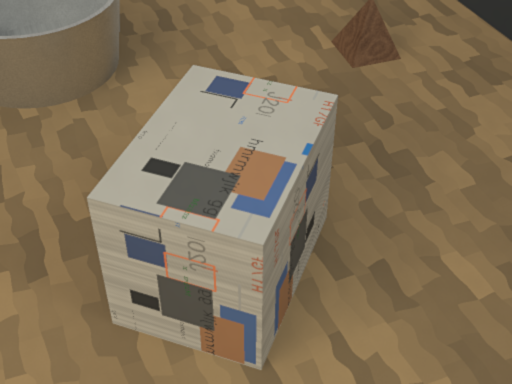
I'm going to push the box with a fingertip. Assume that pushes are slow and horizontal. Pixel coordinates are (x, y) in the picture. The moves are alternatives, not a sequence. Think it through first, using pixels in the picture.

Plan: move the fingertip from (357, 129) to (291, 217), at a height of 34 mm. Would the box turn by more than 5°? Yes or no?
Center of mass: (225, 209)
Looking along the push, its line passes 28 mm left of the center of mass.
Pushing on the left turns it clockwise.
Answer: Yes

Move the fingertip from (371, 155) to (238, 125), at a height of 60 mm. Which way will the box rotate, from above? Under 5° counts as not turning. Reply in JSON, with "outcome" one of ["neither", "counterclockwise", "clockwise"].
Center of mass: (225, 209)
Looking along the push, its line passes 47 mm right of the center of mass.
Pushing on the right turns it counterclockwise.
Answer: {"outcome": "counterclockwise"}

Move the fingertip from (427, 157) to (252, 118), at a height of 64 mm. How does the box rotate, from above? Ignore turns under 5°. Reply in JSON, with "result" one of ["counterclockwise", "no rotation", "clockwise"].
Center of mass: (225, 209)
Looking along the push, its line passes 50 mm right of the center of mass.
Pushing on the right turns it counterclockwise.
Answer: {"result": "counterclockwise"}

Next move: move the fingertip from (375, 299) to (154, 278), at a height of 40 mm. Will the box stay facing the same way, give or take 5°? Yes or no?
Center of mass: (225, 209)
Looking along the push, its line passes 47 mm left of the center of mass.
Pushing on the left turns it clockwise.
Answer: No
